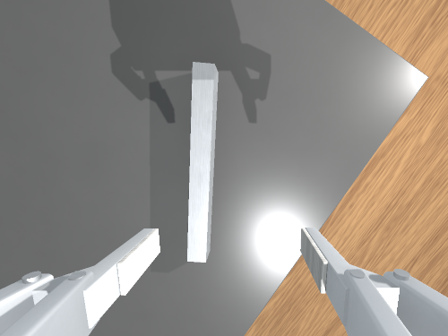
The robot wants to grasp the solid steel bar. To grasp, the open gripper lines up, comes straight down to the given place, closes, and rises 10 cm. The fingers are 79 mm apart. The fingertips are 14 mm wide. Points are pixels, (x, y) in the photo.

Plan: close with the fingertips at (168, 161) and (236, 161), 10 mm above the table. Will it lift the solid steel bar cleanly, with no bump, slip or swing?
Yes
